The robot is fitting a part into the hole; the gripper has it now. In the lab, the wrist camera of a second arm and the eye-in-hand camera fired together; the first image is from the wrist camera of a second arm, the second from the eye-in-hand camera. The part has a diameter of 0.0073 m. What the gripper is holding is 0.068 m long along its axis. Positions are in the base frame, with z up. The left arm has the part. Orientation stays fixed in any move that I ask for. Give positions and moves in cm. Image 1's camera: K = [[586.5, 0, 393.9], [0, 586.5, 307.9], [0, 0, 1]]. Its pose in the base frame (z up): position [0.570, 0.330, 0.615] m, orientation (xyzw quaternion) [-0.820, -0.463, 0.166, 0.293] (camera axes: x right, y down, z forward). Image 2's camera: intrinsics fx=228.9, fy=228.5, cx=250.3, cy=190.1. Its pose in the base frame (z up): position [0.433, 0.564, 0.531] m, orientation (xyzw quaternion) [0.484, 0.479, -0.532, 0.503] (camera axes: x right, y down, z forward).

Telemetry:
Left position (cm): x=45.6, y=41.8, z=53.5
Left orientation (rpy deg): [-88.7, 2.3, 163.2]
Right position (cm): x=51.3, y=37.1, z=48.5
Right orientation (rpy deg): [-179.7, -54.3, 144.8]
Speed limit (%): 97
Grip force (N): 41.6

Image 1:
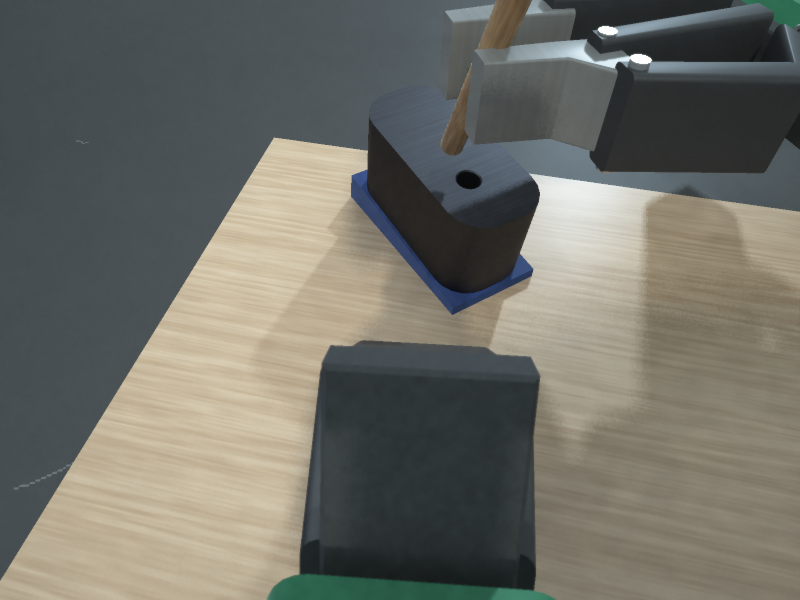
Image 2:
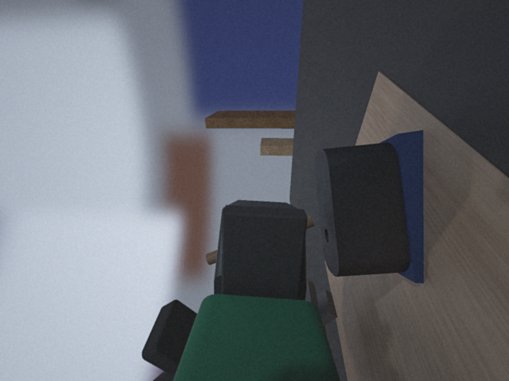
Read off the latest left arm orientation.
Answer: [-88.7, 2.3, 163.2]
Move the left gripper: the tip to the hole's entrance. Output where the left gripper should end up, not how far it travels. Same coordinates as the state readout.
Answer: x=46.4, y=41.9, z=52.7
